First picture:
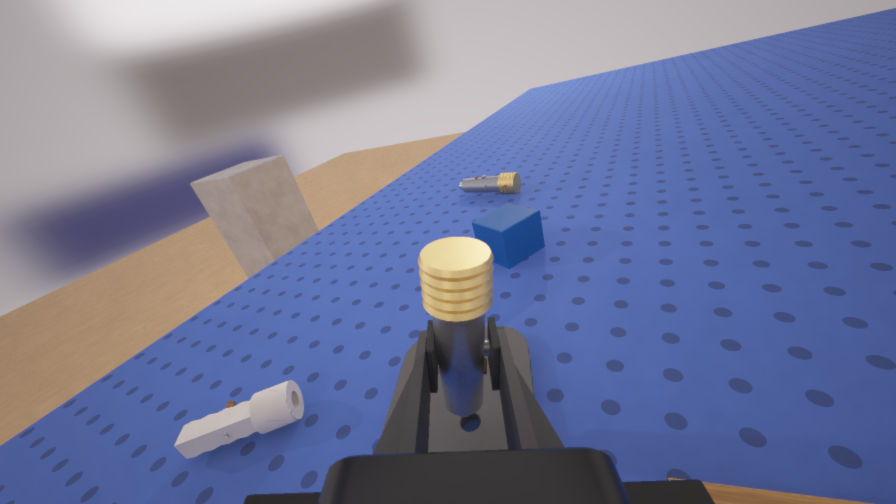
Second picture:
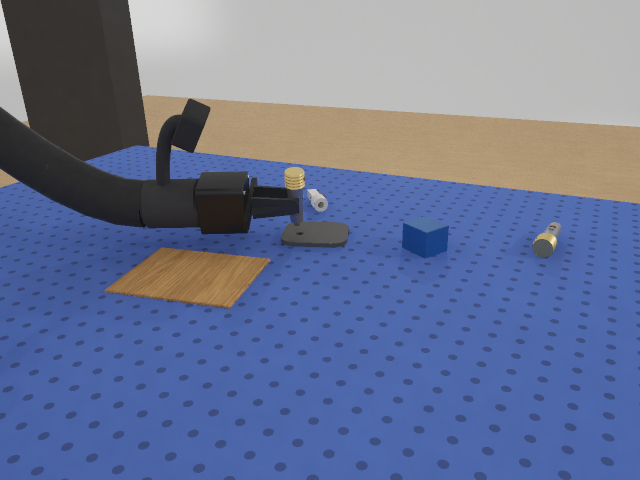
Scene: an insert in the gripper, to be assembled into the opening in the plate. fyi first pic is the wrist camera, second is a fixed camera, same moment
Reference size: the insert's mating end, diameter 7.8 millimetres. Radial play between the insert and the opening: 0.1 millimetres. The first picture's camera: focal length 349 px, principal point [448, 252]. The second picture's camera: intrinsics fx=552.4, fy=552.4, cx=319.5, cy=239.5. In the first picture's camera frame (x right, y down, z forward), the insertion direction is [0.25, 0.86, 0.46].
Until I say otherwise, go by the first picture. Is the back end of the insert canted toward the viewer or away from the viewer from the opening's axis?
toward

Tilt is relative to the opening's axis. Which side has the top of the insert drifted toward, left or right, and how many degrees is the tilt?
Right, 10.5°

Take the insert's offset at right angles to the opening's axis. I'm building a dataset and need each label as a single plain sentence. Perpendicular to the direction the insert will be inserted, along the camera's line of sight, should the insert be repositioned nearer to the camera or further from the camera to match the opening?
It should be repositioned further from the camera.

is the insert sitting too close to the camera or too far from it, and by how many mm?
too close to the camera, 2 mm
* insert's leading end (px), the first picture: [463, 409]
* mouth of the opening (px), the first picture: [470, 421]
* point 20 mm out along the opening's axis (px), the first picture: [458, 385]
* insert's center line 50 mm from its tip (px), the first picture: [457, 296]
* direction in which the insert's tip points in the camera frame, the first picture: [0.06, 0.88, 0.47]
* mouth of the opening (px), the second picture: [299, 233]
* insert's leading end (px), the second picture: [297, 224]
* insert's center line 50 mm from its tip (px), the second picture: [294, 184]
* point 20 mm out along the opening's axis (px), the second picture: [298, 216]
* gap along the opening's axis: 0.010 m
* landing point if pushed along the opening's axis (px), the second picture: [297, 233]
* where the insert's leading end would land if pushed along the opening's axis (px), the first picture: [470, 427]
